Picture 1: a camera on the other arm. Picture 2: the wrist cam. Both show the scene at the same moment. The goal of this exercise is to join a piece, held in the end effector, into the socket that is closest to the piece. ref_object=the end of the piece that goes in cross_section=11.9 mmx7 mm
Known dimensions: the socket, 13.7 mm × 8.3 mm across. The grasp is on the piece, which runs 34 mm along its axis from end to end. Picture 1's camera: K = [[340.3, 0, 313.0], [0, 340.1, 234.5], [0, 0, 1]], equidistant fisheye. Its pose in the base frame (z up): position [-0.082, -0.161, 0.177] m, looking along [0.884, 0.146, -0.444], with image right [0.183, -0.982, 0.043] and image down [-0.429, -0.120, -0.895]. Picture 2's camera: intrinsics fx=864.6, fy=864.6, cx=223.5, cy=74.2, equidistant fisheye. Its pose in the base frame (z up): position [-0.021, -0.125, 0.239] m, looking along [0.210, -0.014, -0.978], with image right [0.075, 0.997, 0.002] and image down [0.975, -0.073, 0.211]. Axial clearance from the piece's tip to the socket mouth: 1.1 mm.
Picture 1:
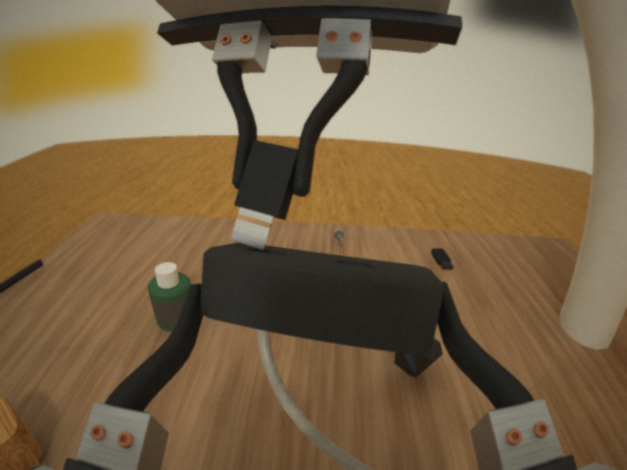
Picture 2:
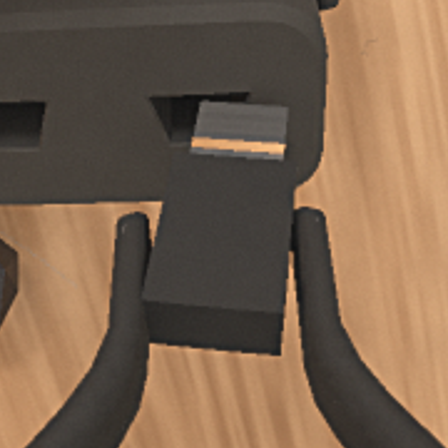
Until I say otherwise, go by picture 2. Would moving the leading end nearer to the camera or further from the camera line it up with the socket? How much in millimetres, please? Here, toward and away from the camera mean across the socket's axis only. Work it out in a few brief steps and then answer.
Picture 2: leading end at (244, 121), socket at (200, 120)
Picture 1: leading end at (250, 245), socket at (268, 251)
Let g be the gap along the axis, d the offset away from picture 2's camera, and s the offset to the right in picture 2
s ≈ 6.2 mm
In picture 2 it looks 0.2 mm out along the axis: 0.61 g + 0.79 d - 0.03 s = 0.2
In picture 1 it looks 1.3 mm out along the axis: 0.99 g + 0.13 d + 0.04 s = 1.3
Solving: g = 1.1 mm, d = -0.4 mm
Answer: further, 0.4 mm
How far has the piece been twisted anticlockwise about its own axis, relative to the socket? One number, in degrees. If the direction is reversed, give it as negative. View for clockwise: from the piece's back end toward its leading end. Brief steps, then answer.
Across its leading end, its midline runs from (205, 118) to (284, 124)
Matched to the socket, that would run from (205, 118) to (284, 123)
So it's rolled about 1° clockwise
Answer: -1
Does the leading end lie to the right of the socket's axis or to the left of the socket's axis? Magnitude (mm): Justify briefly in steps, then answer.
Leading end at (244, 121), socket at (200, 120)
Gap along the axis ≈ 1.1 mm
Pushed straight in, it lands at (244, 116)
Its miss has a component of 44.3 px to the right
Scale that way ≈ 7.18 px/mm
Offset = 44.3 / 7.18 = 6.2 mm
Answer: right, 6.2 mm
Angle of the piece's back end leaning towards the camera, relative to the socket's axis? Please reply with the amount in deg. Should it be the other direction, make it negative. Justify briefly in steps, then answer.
If it were straight, the piece would be seen about 38° from end-on
It's seen about 45° from end-on
Its back end leans 45 - 38 = 7° further from the camera, so its leading end points nearer to the camera
Answer: -7
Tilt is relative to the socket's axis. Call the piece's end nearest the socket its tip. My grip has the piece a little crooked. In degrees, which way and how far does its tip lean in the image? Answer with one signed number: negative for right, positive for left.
-9°
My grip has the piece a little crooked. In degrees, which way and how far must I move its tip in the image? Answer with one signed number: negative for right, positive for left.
9°
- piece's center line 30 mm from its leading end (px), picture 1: (276, 159)
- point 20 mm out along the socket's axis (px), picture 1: (274, 189)
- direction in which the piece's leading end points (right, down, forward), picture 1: [-0.28, 0.96, -0.01]
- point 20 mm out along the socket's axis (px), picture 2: (201, 220)
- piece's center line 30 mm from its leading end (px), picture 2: (216, 301)
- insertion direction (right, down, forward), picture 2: [-0.03, -0.57, 0.82]
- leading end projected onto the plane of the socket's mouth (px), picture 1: (250, 248)
